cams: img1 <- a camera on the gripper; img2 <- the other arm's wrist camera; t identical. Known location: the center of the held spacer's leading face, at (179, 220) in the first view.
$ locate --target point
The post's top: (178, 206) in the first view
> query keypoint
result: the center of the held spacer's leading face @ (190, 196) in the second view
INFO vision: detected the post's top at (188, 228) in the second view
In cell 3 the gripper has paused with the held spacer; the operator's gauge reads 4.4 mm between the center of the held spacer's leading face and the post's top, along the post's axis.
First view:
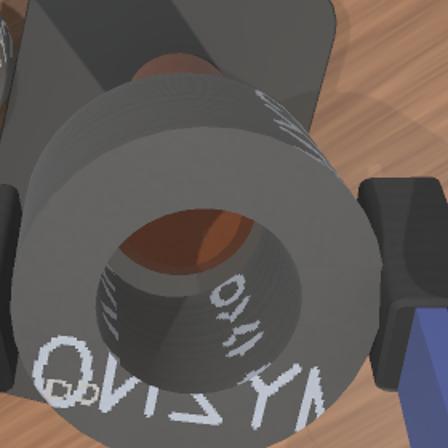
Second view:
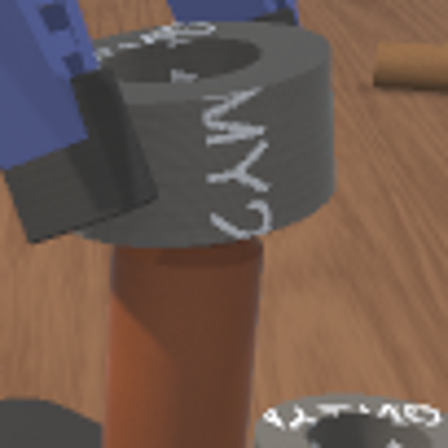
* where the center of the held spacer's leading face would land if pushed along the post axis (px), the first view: (179, 206)
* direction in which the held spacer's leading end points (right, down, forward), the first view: [-0.05, -0.24, 0.97]
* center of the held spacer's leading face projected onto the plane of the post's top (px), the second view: (188, 228)
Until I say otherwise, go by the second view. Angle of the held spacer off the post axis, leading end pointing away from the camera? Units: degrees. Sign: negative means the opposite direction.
3
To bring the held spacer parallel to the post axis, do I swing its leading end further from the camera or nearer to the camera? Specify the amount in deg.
3 degrees nearer
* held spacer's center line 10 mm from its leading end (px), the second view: (184, 121)
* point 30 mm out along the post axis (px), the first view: (177, 329)
